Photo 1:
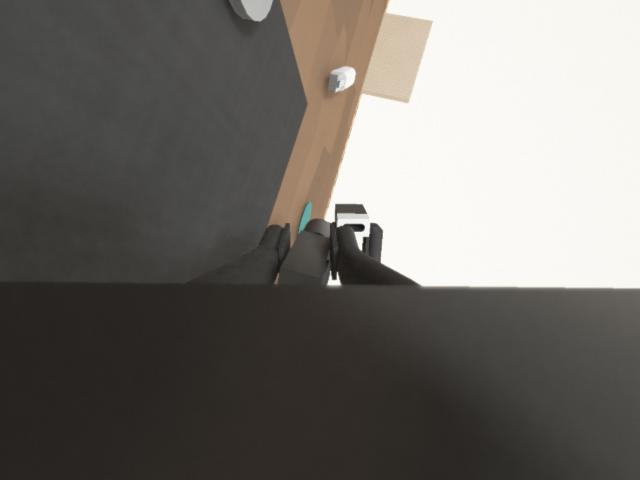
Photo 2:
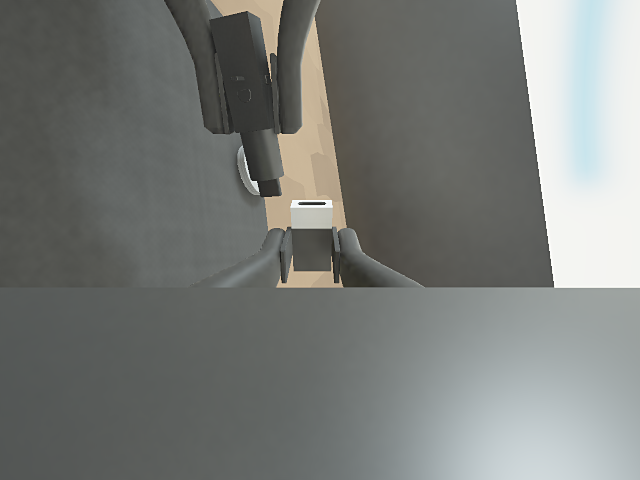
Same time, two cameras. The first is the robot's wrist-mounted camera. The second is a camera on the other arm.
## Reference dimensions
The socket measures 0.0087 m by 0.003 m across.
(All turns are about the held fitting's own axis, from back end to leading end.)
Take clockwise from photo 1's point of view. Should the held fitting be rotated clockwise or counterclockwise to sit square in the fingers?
Counterclockwise
